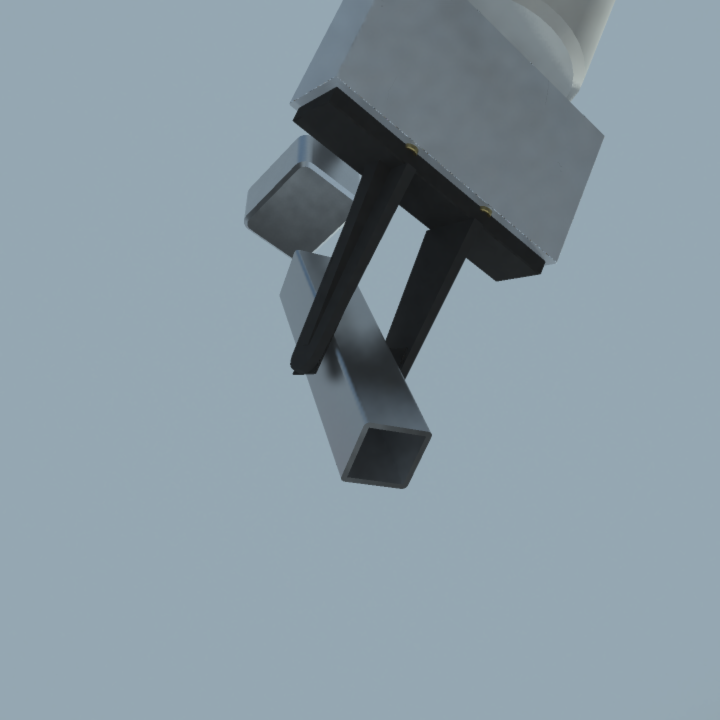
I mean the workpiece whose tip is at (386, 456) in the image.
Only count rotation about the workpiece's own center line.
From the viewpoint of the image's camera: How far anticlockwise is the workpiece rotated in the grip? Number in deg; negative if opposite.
20.9
